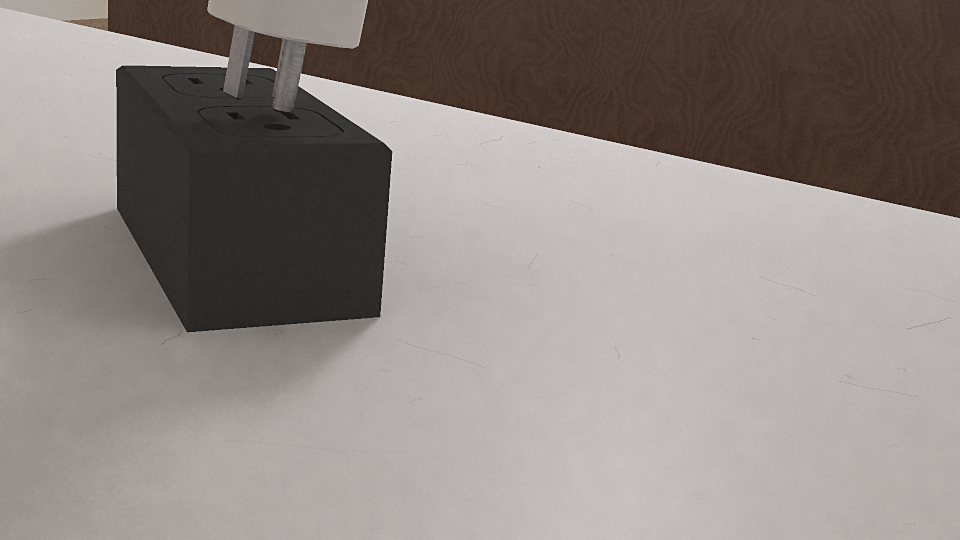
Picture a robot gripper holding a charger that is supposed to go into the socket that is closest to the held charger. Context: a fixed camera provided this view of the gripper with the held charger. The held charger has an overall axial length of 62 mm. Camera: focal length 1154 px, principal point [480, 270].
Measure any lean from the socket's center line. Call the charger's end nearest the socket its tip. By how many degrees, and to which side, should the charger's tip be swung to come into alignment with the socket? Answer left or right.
8.3 degrees, right

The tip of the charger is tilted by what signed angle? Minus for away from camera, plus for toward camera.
+1.5°

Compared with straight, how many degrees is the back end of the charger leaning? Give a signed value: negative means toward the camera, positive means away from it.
+1.5°

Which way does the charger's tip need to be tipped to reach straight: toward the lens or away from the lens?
Away from the lens, by 1.5°.
